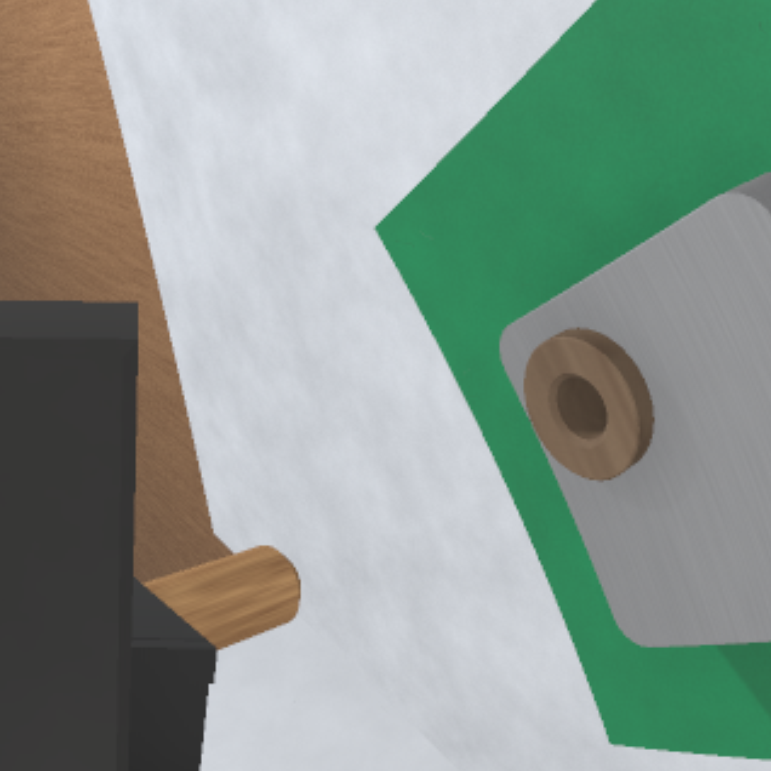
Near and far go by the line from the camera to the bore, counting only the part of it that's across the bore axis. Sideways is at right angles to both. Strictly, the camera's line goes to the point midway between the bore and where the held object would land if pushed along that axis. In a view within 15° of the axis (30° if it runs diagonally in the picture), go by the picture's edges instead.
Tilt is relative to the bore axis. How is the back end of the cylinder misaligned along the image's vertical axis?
Tilted up
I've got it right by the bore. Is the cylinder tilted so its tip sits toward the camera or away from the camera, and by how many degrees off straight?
Tip away from the camera, 16°
